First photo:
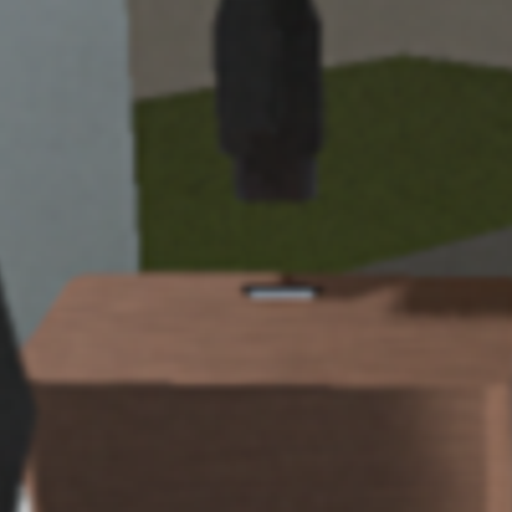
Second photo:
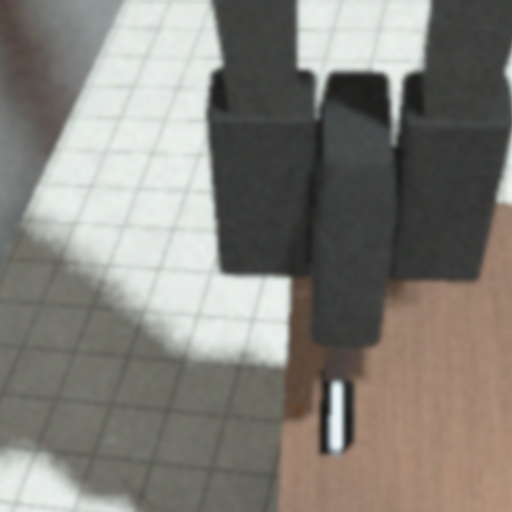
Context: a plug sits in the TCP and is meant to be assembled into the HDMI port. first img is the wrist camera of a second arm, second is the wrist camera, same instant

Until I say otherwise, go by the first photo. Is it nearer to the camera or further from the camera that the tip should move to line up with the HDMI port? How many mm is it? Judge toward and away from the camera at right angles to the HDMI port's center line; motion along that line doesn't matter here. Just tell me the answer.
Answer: 0 mm
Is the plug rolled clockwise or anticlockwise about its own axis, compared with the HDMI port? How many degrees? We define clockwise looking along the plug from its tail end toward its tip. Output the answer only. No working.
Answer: 0°
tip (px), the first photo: [275, 198]
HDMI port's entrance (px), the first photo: [281, 290]
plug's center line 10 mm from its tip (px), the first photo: [272, 142]
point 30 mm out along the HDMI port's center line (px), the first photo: [271, 126]
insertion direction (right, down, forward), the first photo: [0.00, 0.92, 0.38]
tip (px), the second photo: [342, 338]
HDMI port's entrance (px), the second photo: [336, 411]
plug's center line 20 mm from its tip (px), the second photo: [350, 229]
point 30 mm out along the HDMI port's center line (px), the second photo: [344, 272]
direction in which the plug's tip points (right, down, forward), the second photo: [0.00, 0.59, 0.81]
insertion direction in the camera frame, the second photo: [0.01, 0.58, 0.81]
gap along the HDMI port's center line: 17 mm
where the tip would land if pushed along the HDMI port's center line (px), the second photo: [338, 411]
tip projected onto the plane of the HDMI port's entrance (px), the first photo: [281, 291]
